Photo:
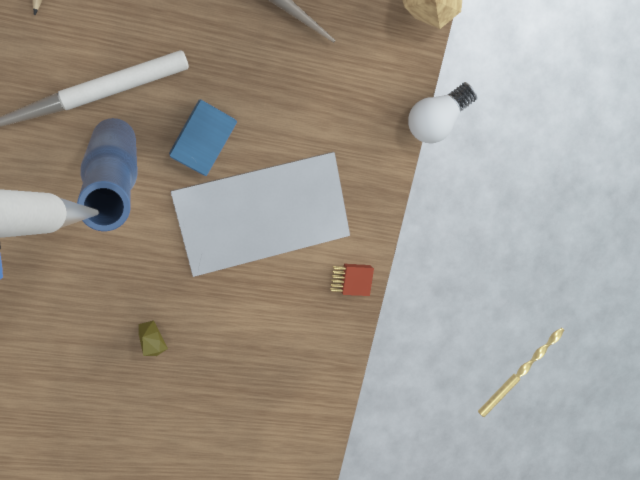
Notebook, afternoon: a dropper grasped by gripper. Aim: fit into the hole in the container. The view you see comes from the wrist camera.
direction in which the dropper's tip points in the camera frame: [-0.05, -0.04, 1.00]
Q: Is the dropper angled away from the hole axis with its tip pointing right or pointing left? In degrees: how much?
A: right, 10.5°
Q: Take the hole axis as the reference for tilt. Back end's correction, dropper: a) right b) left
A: a
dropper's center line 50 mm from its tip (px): (41,213)
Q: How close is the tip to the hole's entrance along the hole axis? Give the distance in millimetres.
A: Can't tell exactly from nearly end-on: roughly 3 to 27 mm. A side view would help.
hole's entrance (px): (103,206)
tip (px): (95,212)
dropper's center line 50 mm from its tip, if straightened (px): (86,261)
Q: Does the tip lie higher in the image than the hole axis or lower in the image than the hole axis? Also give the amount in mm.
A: lower, 0.2 mm
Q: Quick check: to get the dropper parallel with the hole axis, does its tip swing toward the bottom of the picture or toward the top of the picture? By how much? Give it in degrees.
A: up, 13.4°
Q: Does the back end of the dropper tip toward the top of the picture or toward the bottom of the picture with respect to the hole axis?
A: up
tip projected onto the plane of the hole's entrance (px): (96,207)
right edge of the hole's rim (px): (123,205)
